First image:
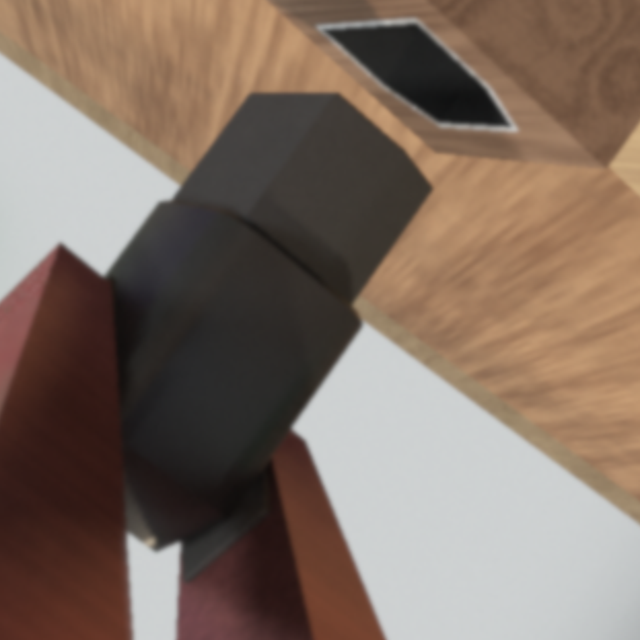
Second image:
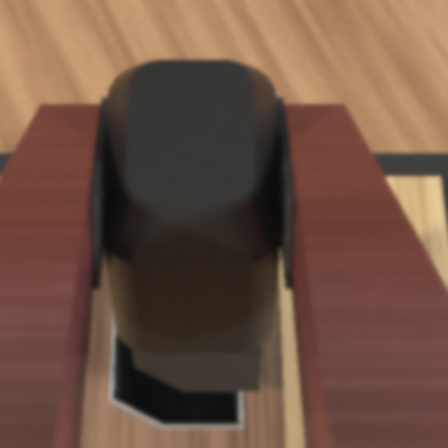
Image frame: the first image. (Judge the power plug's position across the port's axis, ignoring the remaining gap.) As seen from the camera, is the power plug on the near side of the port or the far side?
near

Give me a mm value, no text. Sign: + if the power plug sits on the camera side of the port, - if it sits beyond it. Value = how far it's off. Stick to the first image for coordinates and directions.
1.2

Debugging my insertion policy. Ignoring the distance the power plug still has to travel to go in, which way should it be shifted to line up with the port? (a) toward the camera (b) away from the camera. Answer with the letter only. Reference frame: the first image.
b

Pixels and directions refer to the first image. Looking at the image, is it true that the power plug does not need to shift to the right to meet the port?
No

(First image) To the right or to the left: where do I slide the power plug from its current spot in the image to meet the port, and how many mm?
To the right, 2.2 mm

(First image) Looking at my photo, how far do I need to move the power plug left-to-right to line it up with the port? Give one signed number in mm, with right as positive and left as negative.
+2.2 mm
